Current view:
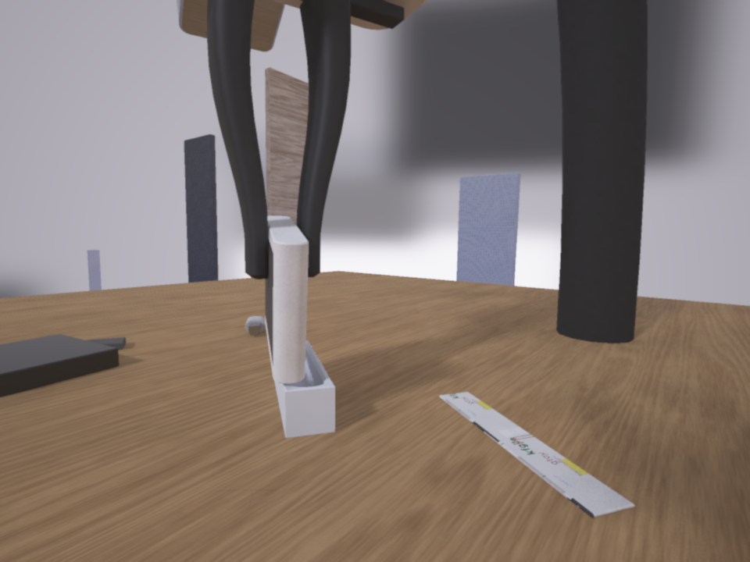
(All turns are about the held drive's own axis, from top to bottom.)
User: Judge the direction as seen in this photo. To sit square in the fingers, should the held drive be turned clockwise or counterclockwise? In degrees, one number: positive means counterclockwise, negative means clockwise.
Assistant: 12
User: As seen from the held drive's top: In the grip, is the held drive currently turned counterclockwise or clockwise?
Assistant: Clockwise
